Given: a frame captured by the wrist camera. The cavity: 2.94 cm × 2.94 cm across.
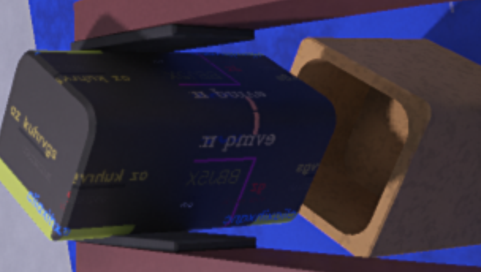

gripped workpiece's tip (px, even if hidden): (273, 136)
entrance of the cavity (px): (332, 145)
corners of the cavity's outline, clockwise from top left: (307, 49), (418, 112), (359, 246), (260, 173)
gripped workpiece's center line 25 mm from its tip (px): (170, 140)
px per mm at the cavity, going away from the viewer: 4.0
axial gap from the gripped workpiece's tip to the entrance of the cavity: 14.8 mm
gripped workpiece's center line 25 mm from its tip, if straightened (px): (172, 141)
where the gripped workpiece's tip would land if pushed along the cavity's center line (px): (327, 134)
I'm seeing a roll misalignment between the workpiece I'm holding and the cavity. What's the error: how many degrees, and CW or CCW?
2° CW
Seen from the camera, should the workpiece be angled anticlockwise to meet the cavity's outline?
Yes
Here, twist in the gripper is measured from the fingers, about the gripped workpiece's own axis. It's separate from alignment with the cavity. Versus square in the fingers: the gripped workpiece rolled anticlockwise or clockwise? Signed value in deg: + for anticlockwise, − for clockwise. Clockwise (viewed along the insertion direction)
-31
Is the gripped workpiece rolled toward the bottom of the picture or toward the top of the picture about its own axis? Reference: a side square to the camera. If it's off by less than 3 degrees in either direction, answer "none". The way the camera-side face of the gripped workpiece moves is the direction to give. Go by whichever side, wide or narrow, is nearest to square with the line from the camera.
down
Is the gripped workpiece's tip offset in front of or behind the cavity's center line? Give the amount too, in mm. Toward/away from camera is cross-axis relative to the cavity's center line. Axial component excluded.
1.2 mm behind
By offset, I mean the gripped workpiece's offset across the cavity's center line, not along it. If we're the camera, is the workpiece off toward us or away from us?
away from us
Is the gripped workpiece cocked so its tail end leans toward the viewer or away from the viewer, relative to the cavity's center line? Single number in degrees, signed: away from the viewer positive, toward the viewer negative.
1
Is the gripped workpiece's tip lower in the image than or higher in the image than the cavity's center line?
higher
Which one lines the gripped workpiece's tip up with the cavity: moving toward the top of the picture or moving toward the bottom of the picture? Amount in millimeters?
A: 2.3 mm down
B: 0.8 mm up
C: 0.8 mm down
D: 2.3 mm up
A
